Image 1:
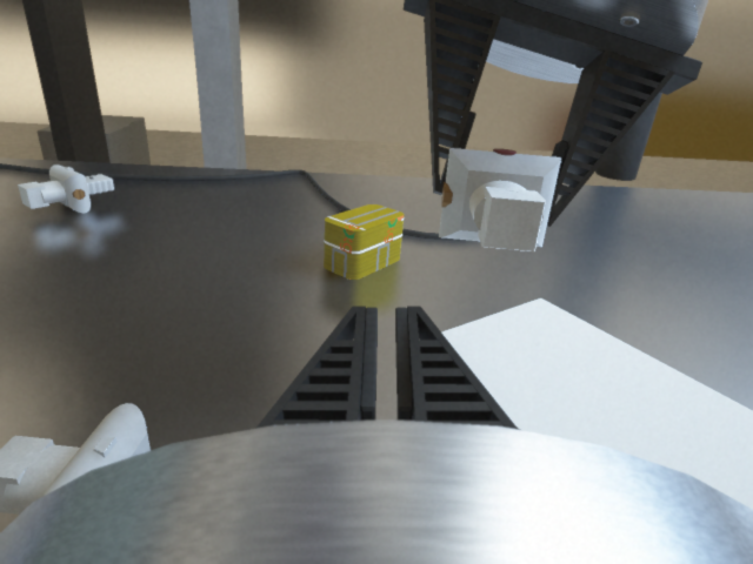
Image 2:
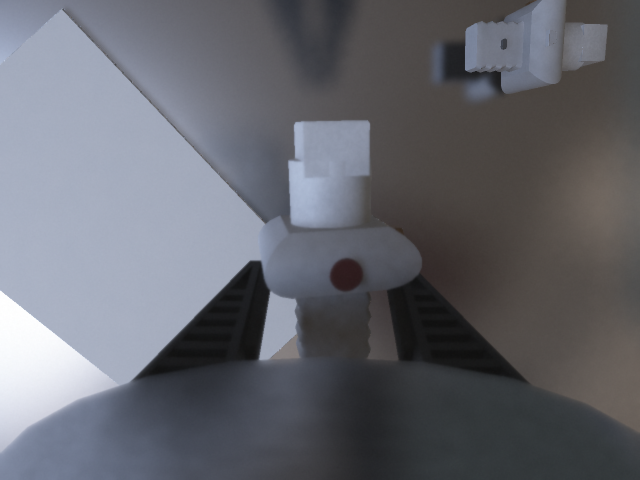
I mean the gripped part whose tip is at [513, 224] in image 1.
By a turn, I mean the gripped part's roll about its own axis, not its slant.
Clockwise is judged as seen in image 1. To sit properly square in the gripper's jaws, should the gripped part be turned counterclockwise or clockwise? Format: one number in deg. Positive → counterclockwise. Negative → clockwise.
-12
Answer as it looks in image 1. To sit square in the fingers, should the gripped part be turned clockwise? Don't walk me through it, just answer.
yes
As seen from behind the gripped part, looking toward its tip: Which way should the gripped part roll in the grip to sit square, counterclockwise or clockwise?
counterclockwise
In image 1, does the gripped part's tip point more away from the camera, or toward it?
toward
